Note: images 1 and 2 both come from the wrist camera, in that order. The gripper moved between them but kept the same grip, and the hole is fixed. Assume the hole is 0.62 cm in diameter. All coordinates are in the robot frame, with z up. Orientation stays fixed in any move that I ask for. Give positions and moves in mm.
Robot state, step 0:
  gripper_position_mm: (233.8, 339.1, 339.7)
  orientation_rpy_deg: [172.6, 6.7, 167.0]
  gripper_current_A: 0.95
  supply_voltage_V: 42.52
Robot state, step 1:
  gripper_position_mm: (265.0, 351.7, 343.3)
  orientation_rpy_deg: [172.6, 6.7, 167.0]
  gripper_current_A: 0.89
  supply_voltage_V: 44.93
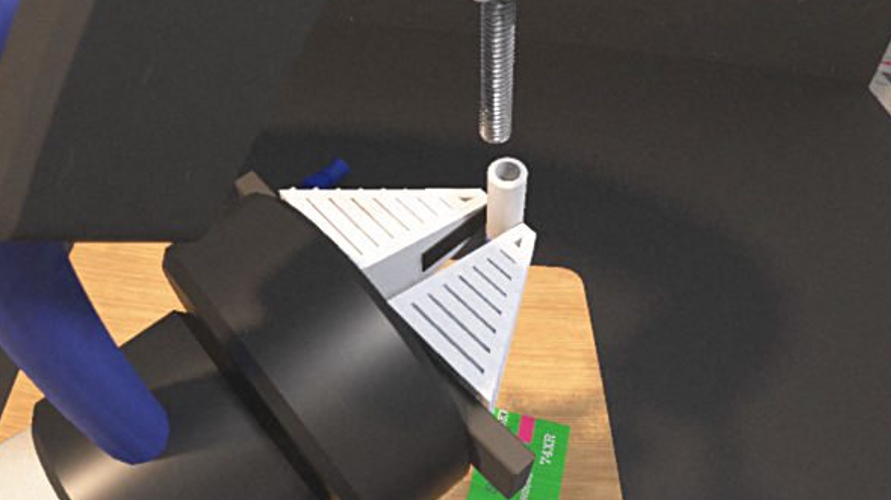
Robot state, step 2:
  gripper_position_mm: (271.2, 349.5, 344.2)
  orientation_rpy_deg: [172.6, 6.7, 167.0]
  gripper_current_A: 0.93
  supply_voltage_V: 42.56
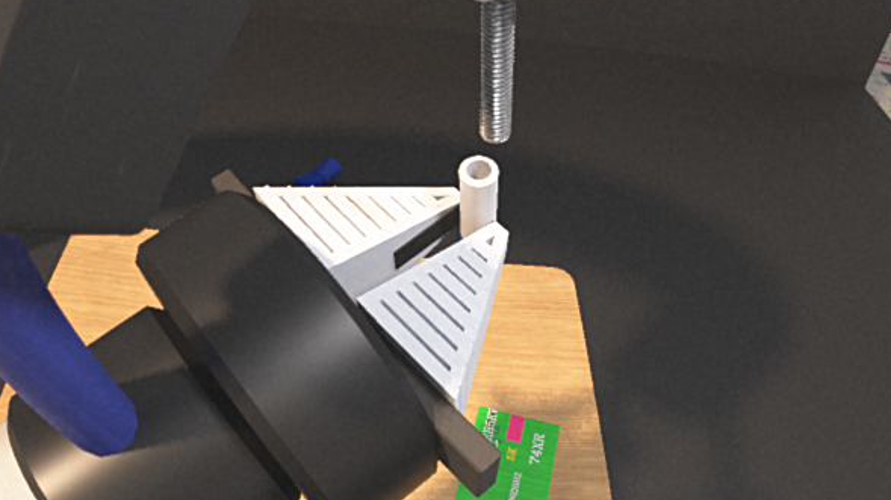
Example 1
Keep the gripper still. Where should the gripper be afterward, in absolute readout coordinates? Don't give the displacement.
(271.2, 349.5, 344.2)

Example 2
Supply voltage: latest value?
42.56 V
